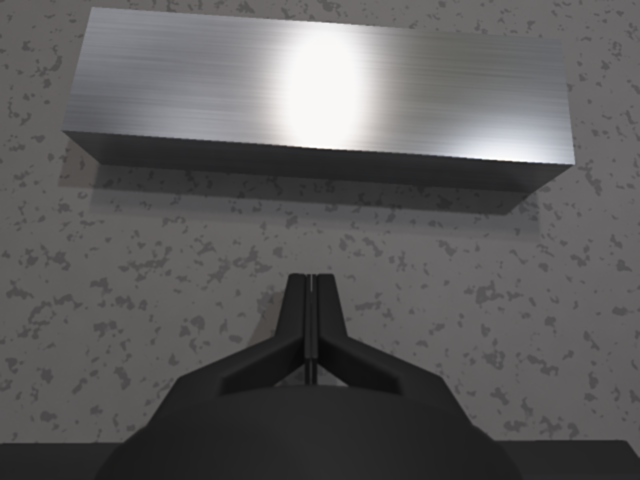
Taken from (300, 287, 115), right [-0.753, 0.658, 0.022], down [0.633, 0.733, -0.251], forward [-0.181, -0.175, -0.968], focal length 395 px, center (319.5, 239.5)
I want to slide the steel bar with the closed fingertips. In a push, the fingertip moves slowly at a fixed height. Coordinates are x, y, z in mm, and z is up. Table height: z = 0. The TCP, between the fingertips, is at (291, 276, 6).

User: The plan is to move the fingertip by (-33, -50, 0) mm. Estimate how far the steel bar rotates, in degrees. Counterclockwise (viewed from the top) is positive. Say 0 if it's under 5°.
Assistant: -19
